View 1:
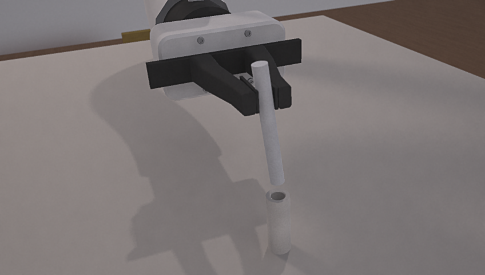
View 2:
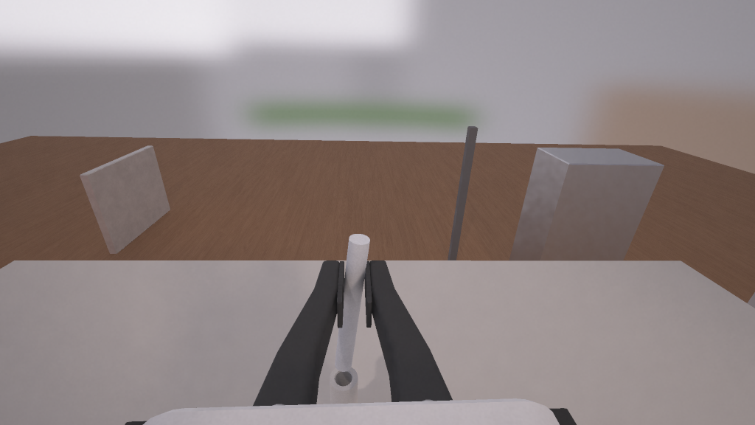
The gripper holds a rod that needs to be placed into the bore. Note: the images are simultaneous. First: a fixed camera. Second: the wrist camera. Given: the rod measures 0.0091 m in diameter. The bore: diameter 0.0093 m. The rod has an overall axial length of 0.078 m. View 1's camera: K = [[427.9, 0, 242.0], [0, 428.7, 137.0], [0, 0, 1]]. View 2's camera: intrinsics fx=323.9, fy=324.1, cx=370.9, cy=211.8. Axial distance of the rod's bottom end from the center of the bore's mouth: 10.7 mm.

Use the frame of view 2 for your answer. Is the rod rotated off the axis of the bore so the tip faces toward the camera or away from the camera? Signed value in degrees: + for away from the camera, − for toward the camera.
1
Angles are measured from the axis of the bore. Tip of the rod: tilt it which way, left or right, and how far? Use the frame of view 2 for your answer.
6° to the right
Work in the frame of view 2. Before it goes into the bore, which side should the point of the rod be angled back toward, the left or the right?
It should be angled back toward the right.
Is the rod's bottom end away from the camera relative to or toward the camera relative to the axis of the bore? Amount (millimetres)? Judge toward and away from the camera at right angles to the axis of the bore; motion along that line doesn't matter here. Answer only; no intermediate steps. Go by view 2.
toward, 0.1 mm
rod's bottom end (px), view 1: (277,181)
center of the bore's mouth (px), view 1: (277,195)
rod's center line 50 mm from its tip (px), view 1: (266,110)
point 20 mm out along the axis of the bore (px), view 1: (277,168)
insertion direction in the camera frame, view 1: [0.06, 0.88, 0.47]
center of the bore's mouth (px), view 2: (343,377)
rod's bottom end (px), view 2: (343,364)
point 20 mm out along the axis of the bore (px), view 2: (343,351)
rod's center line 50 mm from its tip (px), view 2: (352,290)
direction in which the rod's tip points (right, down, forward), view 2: [-0.13, 0.89, 0.44]
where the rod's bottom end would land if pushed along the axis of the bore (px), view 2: (343,377)
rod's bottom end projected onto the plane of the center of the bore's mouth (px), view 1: (277,195)
